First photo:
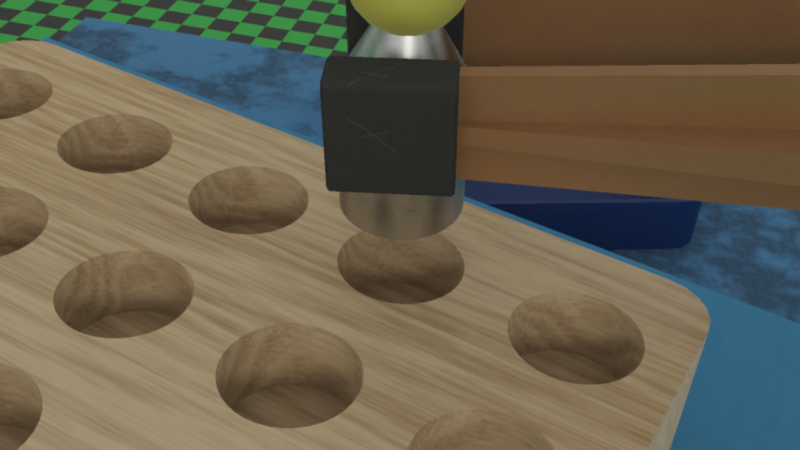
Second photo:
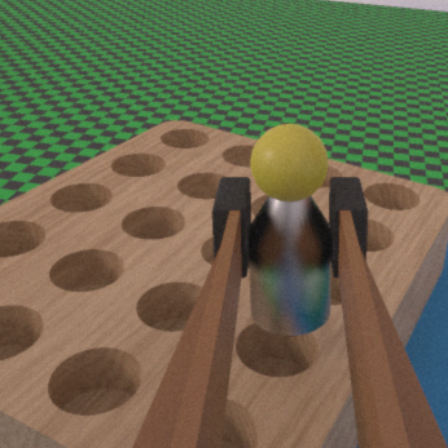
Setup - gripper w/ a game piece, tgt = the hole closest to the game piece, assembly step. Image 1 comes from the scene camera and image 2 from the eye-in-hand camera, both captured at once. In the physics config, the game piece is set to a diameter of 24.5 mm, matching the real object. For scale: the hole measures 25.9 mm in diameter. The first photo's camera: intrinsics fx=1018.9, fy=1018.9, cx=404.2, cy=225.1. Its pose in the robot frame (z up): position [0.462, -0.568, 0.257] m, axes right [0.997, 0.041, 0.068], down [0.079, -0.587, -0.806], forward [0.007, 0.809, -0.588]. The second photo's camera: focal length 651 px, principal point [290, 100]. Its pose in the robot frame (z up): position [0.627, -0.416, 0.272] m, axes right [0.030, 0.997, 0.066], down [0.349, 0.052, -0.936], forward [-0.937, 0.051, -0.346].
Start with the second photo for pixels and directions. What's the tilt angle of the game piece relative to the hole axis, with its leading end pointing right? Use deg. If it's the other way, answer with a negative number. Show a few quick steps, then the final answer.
Leading end at [290, 311]
50 mm back along its center line: [289, 161]
If it were straight, that would be at [302, 164]
The difference has a component of 13.2 px left
At about 3.56 px/mm, that's 13.2 / 3.56 = 3.7 mm
Its top leans asin(3.7 / 50) = 4° that way, so its leading end points right
Answer: 4

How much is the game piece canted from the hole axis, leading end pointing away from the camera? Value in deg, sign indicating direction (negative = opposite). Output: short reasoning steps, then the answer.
Leading end at [290, 311]
50 mm back along its center line: [289, 161]
If it were straight, that would be at [302, 164]
The difference has a component of 2.6 px farther from the camera
At about 1.54 px/mm, that's 2.6 / 1.54 = 1.7 mm
Its top leans asin(1.7 / 50) = 2° that way, so its leading end points closer to the camera
Answer: -2

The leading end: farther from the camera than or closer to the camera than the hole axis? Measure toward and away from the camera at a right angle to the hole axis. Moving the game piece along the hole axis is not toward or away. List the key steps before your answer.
The second photo: leading end at [290, 311], hole at [277, 346]
The first photo: leading end at [401, 201], hole at [401, 262]
Let g be the gap along the axis, d the offset away from the second photo's camera, and s the offset to the right in the second photo
s ≈ 3.3 mm
In the second photo it looks 10.4 mm out along the axis: 0.75 g + 0.66 d - 0.01 s = 10.4
In the first photo it looks -1.0 mm across the axis (right is positive): -1.0 d + 0.06 s = -1.0
Solving: g = 12.9 mm, d = 1.2 mm
Answer: farther
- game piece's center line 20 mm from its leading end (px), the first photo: [403, 116]
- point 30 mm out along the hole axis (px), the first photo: [411, 135]
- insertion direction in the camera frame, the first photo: [-0.07, 0.81, 0.59]
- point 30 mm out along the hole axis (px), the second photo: [283, 264]
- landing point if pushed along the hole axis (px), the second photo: [287, 344]
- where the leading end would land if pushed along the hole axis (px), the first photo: [397, 251]

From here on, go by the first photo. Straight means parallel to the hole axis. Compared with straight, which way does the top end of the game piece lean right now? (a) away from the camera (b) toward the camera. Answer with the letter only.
b

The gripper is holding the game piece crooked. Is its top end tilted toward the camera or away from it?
toward

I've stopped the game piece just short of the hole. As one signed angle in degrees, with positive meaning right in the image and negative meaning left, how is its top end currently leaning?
-2°
